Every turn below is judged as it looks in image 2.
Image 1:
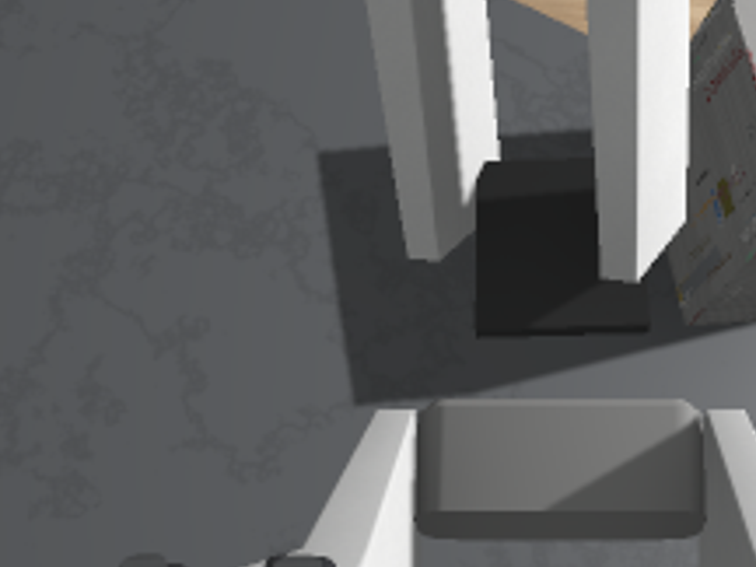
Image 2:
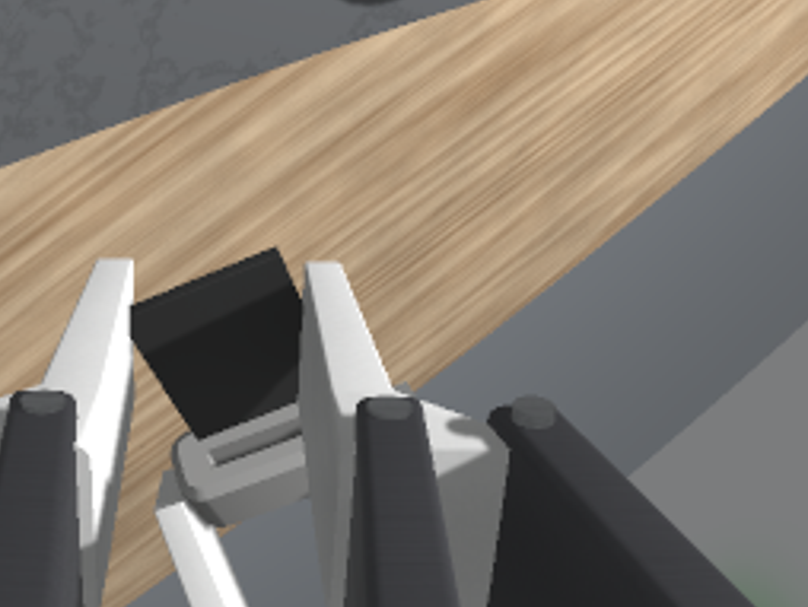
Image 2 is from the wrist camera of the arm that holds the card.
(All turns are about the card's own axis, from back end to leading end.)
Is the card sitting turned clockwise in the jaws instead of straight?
No
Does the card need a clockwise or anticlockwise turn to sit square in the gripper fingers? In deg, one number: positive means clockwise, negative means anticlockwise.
+13
